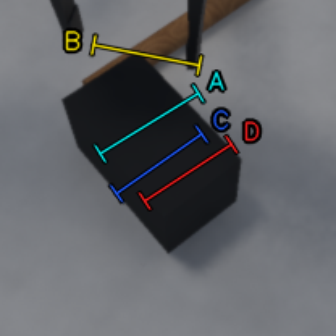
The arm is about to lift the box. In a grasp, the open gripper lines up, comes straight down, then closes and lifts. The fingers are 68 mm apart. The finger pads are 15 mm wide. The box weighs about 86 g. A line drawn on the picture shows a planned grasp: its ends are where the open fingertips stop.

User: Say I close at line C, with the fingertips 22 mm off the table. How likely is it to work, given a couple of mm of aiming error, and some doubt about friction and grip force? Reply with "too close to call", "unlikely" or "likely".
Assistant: likely
